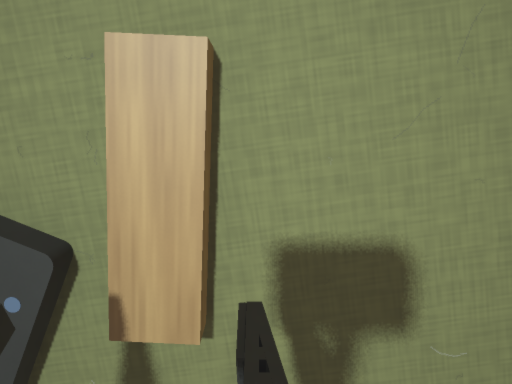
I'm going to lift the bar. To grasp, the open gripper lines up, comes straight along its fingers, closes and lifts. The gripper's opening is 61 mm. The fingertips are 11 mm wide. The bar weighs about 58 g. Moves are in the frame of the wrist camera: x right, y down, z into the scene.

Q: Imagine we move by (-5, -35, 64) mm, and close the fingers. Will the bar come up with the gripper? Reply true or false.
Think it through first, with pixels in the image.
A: Open fingertips: (89, 186) and (232, 185)
Their height above the table: 9 mm
Way in: clear.
The fingers overlap it by 14 mm from their tips.
Width at the pads: 39 mm
Once gripped, the pads press on it head-on.
Weight: about 58 g
Center of mass: (161, 194)
The pads can hold that.
Answer: true

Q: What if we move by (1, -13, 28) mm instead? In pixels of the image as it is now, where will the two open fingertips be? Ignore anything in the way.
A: (63, 251) and (244, 250)

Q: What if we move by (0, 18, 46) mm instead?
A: (84, 324) and (244, 324)
